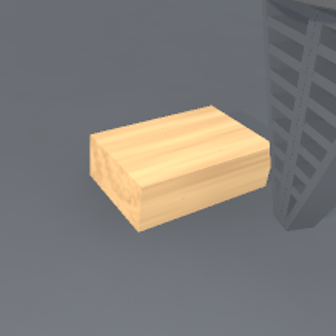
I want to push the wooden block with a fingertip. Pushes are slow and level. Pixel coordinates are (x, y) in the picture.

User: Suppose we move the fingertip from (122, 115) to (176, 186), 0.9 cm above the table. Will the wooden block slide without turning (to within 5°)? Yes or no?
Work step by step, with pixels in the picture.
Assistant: In the picture, it goes mostly down.
The center of mass is at (179, 160). Projected to the push's height, it's at (178, 166).
The push's line passes left of the center of mass.
Pushing down, left of the center of mass, turns it counterclockwise.
Answer: No
